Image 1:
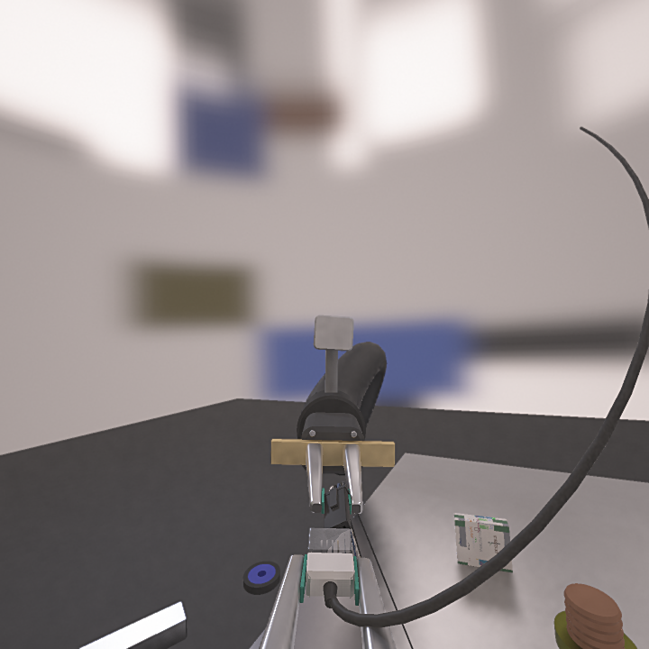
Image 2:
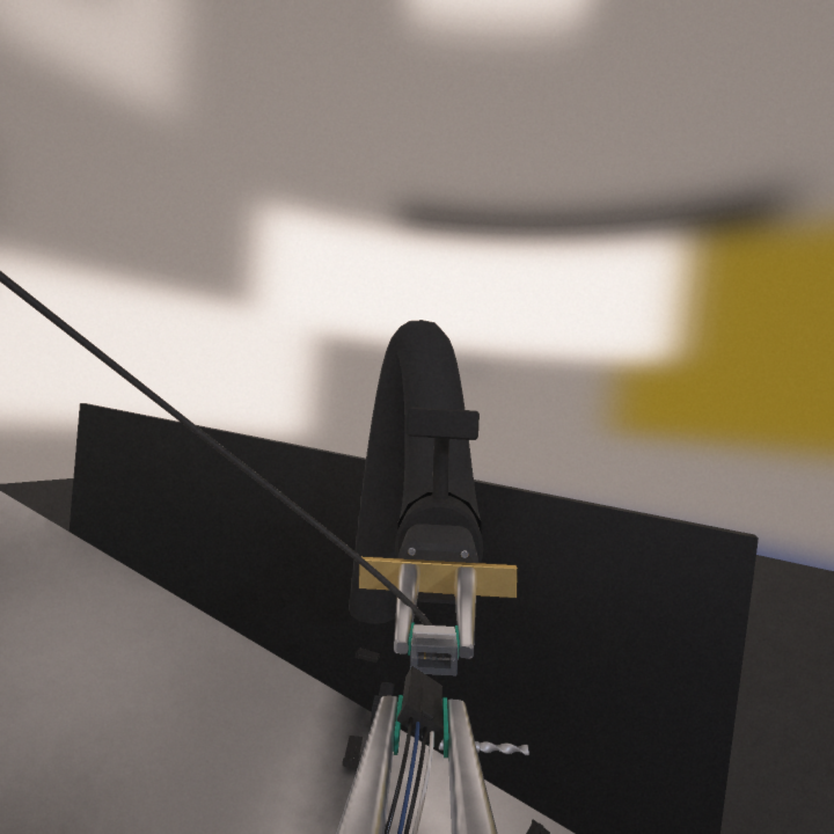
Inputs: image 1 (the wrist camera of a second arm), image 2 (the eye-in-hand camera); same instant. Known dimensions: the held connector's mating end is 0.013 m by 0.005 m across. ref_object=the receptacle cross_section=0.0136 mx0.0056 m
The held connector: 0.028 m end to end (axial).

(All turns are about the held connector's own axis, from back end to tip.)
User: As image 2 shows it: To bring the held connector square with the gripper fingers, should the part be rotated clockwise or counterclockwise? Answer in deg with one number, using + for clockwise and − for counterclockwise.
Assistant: -29
